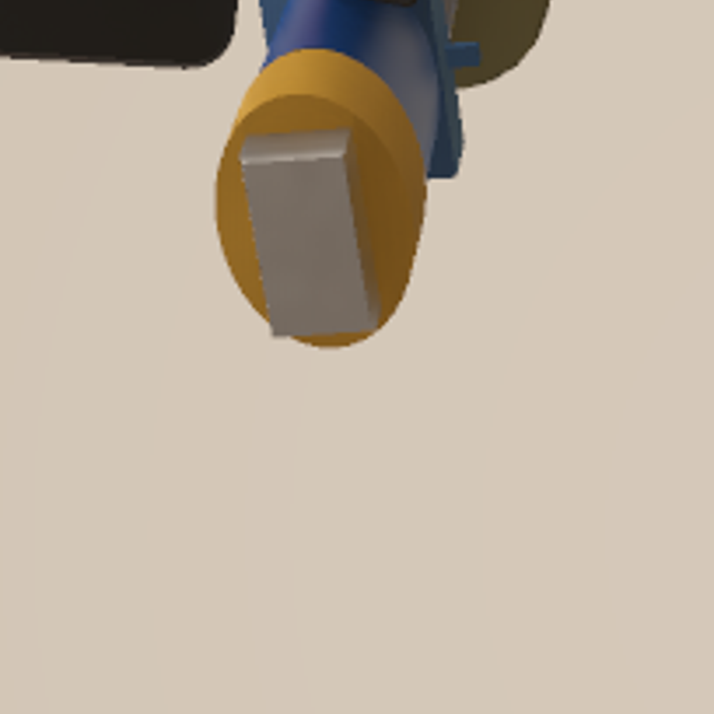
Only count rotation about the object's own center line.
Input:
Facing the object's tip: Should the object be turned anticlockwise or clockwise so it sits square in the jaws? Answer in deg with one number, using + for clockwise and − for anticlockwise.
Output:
17

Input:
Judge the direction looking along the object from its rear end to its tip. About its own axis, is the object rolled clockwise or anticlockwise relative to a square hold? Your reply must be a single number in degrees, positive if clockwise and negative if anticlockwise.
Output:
17

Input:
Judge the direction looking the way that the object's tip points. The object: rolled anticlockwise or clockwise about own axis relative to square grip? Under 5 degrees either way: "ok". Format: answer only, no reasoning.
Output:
clockwise

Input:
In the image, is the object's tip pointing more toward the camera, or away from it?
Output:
toward

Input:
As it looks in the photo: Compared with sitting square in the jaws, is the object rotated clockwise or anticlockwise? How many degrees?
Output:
anticlockwise, 17 degrees
